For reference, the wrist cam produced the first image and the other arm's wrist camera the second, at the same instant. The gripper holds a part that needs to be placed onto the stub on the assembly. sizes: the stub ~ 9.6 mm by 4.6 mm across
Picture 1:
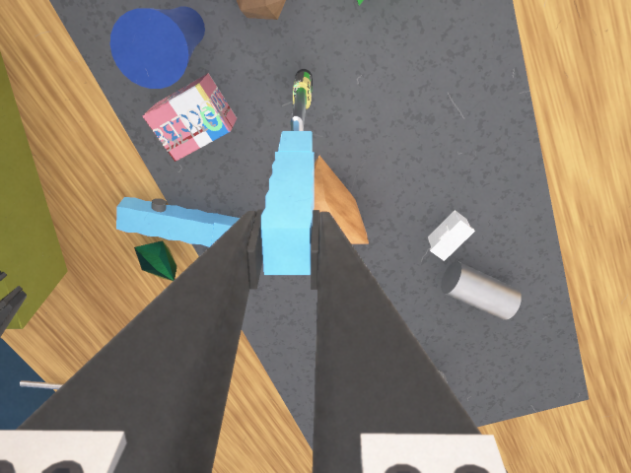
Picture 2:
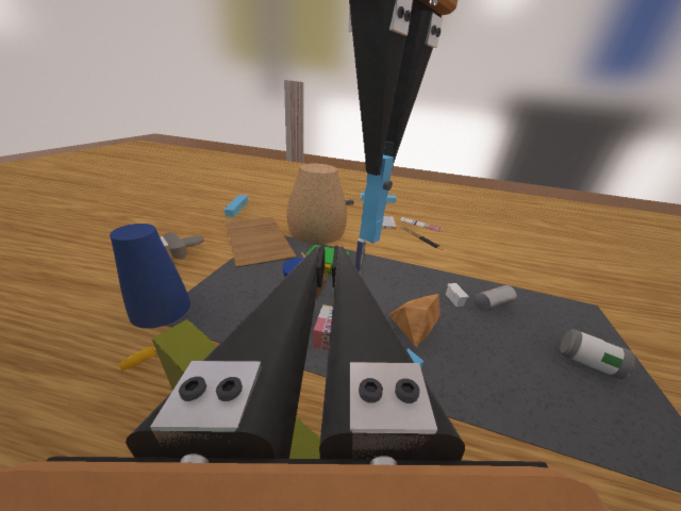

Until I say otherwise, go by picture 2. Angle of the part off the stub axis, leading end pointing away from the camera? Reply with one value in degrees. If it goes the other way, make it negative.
-0.4
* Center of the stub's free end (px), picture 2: (362, 239)
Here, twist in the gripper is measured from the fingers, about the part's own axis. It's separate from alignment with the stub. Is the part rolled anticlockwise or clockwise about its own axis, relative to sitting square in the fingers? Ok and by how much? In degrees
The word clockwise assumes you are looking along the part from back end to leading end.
0.0 deg
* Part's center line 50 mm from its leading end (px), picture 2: (377, 187)
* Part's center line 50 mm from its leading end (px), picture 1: (291, 208)
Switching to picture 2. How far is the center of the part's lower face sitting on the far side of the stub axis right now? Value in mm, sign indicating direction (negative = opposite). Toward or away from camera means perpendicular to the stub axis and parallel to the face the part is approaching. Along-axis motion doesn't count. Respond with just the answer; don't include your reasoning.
-3.6
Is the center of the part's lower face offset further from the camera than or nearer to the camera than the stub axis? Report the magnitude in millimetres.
Nearer, 3.6 mm
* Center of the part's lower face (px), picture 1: (297, 151)
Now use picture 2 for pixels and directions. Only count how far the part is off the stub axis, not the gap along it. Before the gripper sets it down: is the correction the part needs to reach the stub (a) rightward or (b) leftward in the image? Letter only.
b
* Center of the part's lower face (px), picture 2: (369, 238)
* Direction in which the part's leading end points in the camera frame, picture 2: [-0.09, 0.85, 0.52]
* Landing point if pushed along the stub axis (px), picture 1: (297, 148)
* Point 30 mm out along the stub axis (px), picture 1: (292, 156)
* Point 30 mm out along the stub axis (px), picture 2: (365, 211)
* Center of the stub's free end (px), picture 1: (296, 129)
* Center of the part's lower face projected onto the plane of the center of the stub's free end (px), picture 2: (368, 242)
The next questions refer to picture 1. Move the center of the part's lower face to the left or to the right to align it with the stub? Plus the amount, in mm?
Left, 1.7 mm
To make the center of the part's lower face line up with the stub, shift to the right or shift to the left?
Left
